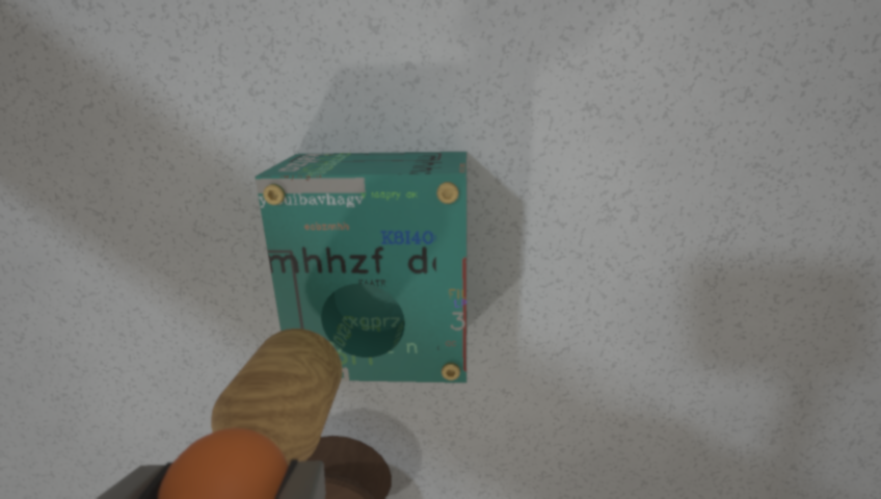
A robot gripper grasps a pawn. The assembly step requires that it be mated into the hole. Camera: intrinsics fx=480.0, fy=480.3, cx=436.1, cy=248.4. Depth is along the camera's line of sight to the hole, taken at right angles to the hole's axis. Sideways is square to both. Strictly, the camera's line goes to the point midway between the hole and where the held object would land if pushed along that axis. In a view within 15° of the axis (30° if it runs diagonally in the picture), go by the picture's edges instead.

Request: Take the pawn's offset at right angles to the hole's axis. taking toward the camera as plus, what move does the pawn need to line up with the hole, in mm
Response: +12.4 mm

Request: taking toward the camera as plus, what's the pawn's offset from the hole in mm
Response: -12.4 mm

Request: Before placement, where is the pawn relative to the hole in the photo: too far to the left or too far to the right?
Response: It's too far to the left.

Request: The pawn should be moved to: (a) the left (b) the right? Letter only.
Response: b

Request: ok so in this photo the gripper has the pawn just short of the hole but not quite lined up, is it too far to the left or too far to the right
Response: too far to the left

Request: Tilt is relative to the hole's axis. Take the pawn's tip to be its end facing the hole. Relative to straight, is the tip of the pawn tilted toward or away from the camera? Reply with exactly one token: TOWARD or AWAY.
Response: AWAY

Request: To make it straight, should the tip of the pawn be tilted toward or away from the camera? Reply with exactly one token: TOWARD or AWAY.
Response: TOWARD

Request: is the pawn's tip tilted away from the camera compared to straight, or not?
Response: yes
